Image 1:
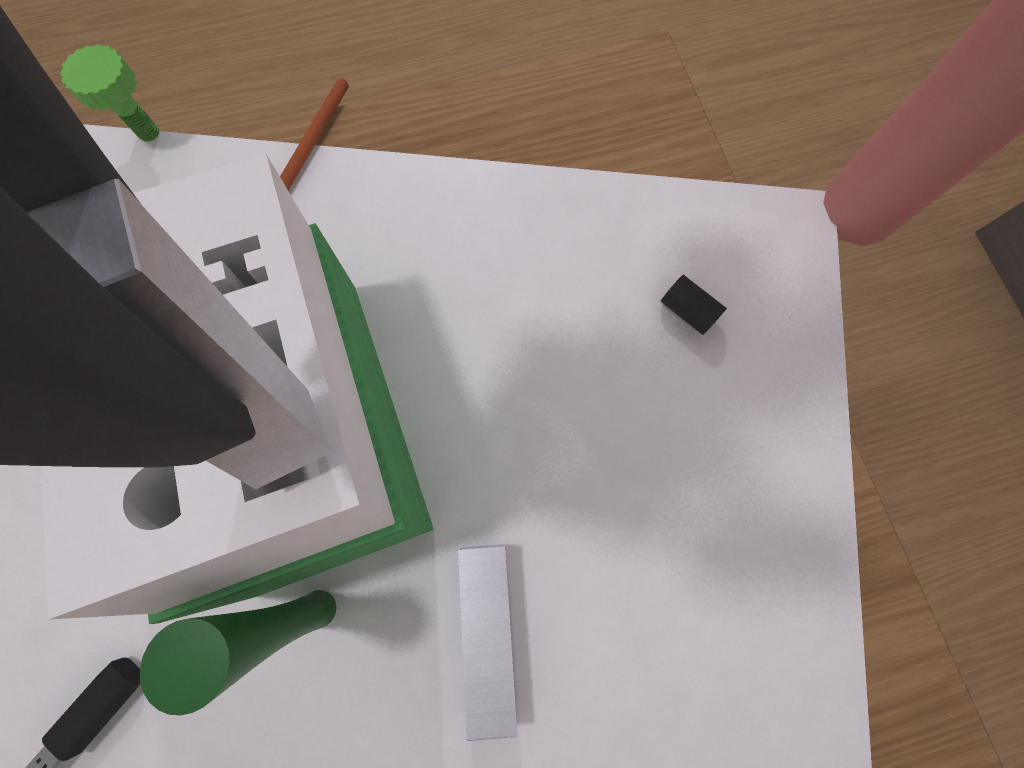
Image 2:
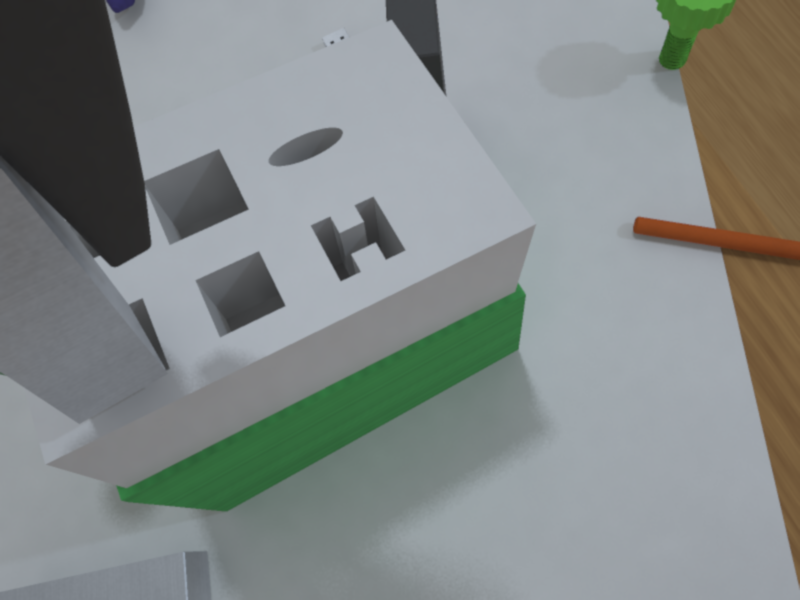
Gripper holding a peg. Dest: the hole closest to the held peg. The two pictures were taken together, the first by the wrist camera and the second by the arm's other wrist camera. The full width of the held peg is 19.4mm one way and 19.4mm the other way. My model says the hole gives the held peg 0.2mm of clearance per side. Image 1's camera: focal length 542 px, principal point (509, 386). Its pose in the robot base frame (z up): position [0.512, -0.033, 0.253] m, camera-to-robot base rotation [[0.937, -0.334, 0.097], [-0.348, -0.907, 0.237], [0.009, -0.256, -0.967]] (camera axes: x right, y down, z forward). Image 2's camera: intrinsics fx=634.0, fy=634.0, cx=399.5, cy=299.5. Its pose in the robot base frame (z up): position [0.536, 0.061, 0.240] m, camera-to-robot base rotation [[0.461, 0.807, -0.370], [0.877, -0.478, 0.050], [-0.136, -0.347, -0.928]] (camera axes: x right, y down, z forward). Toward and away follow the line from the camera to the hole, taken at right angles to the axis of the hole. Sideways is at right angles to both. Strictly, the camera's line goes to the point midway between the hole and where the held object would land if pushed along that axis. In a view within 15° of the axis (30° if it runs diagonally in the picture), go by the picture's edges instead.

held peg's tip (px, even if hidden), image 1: (283, 438)
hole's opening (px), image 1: (275, 453)
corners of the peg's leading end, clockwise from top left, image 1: (238, 424), (307, 392), (330, 452), (257, 487)
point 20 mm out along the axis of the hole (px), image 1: (237, 432)
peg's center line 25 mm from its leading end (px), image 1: (231, 395)
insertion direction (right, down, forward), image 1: [0.03, 0.36, 0.93]
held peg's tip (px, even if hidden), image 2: (105, 362)
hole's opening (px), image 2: (114, 351)
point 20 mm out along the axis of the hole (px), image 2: (69, 319)
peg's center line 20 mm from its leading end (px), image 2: (66, 324)
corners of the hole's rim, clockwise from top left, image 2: (61, 335), (142, 297), (170, 369), (85, 409)
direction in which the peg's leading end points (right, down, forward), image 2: [-0.06, 0.44, 0.90]
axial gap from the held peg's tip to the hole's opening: 7.7 mm
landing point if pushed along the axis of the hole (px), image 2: (121, 373)
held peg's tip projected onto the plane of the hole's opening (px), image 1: (296, 446)

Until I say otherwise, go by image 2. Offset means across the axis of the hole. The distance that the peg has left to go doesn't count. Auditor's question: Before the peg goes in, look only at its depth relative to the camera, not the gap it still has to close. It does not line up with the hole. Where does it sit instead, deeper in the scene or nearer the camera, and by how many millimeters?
Nearer the camera, 4.8 mm

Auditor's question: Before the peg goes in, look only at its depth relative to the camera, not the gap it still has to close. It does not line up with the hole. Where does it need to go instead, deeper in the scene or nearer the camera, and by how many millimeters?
Deeper in the scene, 4.8 mm

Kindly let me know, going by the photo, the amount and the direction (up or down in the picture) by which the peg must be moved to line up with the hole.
Up, 2.9 mm

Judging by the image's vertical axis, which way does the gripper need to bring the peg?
Up

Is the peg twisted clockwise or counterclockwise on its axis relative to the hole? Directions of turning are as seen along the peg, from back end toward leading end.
counterclockwise

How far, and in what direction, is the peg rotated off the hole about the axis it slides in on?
7 degrees counterclockwise

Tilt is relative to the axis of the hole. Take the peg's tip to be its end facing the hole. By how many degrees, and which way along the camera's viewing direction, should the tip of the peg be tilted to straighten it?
3° toward the camera

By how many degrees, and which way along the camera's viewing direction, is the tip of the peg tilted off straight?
3° away from the camera

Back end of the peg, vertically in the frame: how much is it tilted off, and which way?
5°, up
